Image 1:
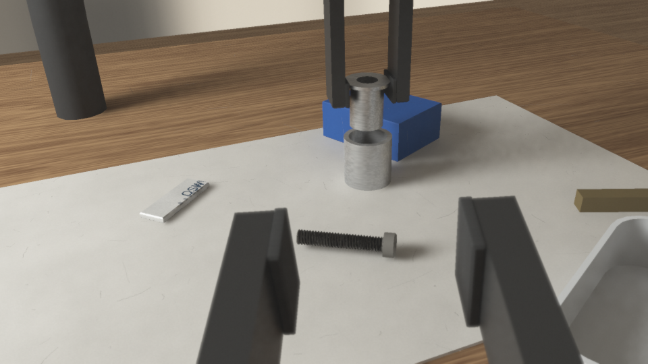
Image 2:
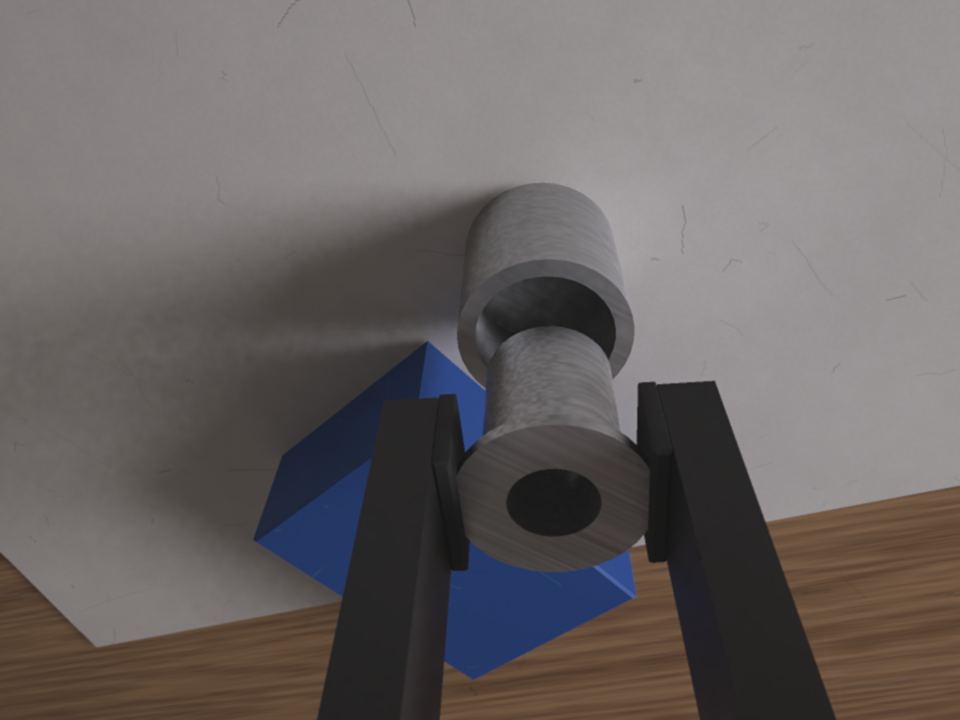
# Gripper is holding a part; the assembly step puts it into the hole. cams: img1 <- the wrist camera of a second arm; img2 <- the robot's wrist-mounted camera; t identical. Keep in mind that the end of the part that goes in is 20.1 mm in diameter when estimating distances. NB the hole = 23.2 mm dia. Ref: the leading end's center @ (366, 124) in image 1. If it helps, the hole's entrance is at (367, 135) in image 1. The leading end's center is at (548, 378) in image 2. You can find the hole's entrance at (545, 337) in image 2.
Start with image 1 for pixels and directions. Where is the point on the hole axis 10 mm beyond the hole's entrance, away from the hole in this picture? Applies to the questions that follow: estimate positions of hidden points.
(367, 120)
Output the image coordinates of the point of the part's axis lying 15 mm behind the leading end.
(366, 100)
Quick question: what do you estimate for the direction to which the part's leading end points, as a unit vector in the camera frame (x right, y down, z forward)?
[0.01, 0.87, 0.49]
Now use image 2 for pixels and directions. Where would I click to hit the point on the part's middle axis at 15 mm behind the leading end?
(551, 439)
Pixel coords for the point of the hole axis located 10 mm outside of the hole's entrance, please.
(547, 374)
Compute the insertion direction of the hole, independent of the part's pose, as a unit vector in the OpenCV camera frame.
[0.03, -0.58, 0.81]
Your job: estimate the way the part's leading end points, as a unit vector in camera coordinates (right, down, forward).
[0.05, -0.57, 0.82]
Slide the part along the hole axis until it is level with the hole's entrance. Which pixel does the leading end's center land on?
(547, 357)
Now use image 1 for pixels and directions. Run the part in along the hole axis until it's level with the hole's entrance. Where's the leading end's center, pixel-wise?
(366, 133)
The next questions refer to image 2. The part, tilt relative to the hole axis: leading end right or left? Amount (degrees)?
1 degree right
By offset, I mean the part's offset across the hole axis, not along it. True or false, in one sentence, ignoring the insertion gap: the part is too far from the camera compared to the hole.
True, it is too far from the camera.
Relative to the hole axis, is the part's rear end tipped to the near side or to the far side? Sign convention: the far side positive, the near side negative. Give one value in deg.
-1
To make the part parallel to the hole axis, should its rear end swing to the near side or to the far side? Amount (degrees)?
1 degree to the far side
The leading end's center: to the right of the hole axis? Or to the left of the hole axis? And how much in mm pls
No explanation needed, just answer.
0.1 mm right
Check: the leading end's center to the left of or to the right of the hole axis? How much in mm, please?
0.1 mm right
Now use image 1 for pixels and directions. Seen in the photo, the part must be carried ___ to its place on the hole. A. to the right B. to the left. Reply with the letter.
A
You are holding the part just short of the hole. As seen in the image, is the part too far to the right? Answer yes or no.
No
